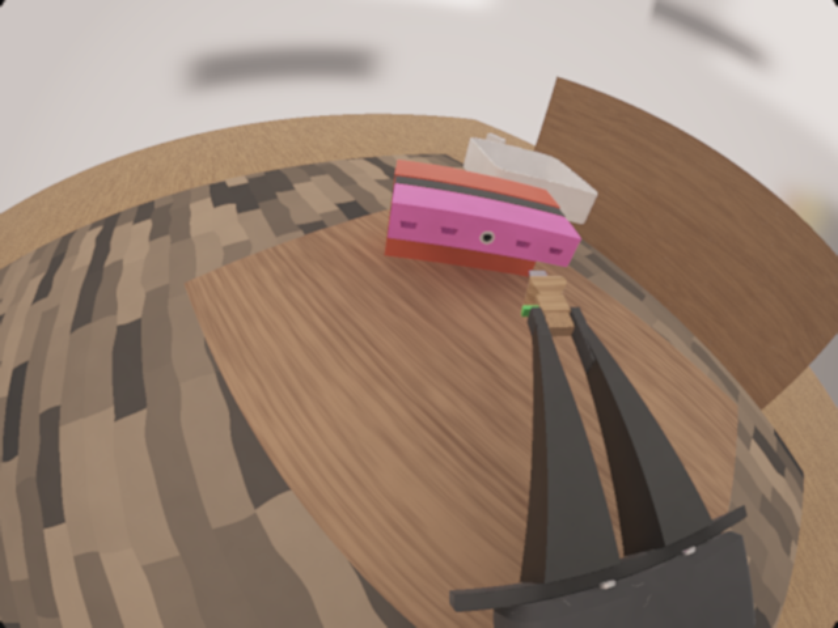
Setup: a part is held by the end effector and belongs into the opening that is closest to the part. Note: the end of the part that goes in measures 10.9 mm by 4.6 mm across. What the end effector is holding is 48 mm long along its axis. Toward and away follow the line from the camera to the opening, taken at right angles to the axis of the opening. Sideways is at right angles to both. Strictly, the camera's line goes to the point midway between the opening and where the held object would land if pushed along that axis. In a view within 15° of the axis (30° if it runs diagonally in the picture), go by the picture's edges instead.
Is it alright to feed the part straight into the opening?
No. Twist the part 10° clockwise, as seen from its back end. Then push it straight in.
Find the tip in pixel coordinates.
[536, 273]
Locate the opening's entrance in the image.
[523, 244]
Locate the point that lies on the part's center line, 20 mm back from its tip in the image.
[545, 295]
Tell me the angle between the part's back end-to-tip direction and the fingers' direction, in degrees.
0
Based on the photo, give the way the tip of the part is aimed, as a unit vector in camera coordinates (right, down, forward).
[0.00, -0.70, 0.71]
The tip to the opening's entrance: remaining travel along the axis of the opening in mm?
32.6 mm
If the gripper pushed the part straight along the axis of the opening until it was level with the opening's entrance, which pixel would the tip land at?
[523, 244]
